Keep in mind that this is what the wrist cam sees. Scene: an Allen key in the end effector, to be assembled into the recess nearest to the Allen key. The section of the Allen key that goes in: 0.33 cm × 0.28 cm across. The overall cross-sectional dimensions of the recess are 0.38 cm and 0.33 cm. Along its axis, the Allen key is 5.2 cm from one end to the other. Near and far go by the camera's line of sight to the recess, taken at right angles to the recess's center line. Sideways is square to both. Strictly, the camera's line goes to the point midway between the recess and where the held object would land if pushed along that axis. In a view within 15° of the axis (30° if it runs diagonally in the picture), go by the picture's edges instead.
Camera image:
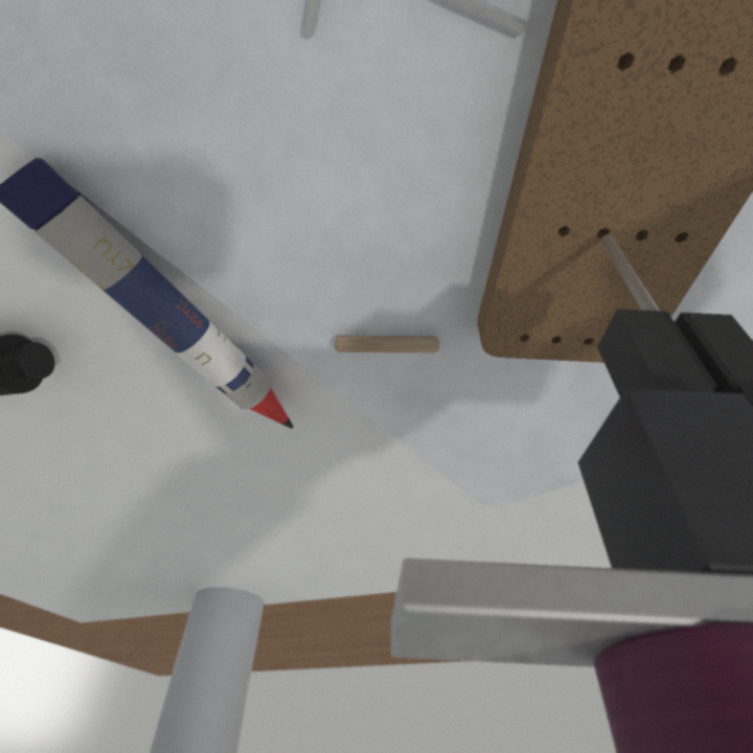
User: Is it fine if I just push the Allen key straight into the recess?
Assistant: Yes. It's lined up and straight, so guide it straight in.
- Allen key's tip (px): [606, 238]
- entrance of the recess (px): [603, 234]
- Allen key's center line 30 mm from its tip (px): [644, 299]
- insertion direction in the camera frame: [0.04, -0.72, 0.69]
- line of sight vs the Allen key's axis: 37°
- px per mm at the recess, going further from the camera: 2.7
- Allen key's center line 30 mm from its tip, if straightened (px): [644, 299]
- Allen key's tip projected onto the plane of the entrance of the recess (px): [603, 234]
